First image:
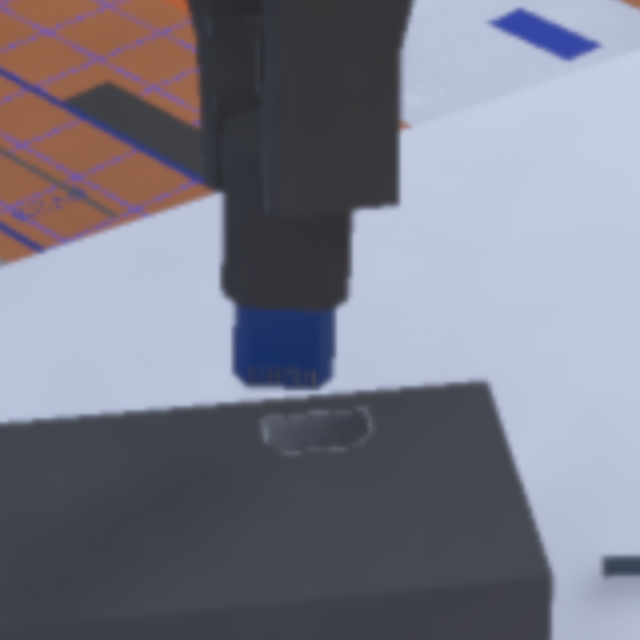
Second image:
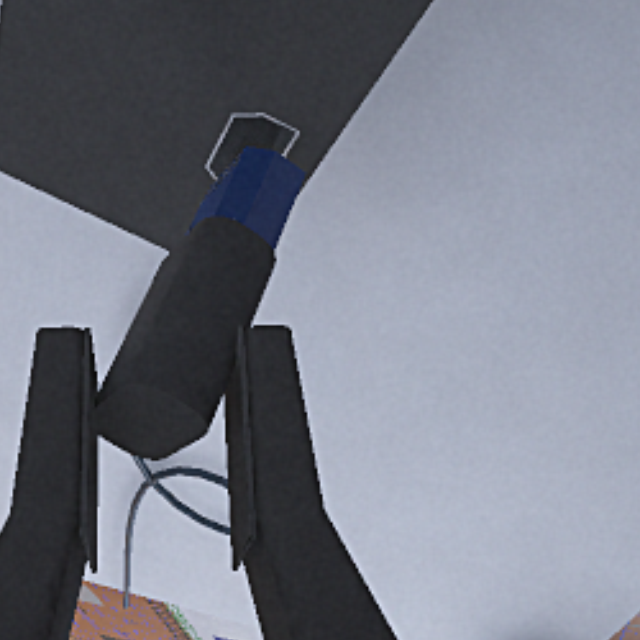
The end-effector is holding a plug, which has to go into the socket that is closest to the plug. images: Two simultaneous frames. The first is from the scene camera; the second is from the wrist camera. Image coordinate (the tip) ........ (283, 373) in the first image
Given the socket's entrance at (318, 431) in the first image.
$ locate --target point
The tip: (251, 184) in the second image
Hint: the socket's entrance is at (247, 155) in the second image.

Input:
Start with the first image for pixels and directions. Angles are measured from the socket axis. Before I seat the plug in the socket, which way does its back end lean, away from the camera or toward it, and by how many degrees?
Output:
Toward the camera, by 2 degrees.

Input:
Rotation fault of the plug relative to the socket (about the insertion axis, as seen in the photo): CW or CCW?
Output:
CW

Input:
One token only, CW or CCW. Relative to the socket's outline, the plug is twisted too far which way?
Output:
CW

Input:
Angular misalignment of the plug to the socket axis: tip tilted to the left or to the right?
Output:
left

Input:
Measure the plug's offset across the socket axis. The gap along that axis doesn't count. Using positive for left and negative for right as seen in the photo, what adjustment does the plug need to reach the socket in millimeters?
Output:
-5 mm

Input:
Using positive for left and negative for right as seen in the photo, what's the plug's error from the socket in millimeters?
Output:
+5 mm
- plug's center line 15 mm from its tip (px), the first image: (285, 289)
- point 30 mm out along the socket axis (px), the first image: (315, 260)
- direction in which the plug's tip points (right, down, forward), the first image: [-0.05, 0.75, 0.66]
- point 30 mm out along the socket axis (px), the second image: (190, 305)
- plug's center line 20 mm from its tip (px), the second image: (203, 290)
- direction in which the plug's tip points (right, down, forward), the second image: [0.36, -0.82, 0.45]
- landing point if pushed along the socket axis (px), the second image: (268, 137)
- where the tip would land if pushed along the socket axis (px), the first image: (284, 429)
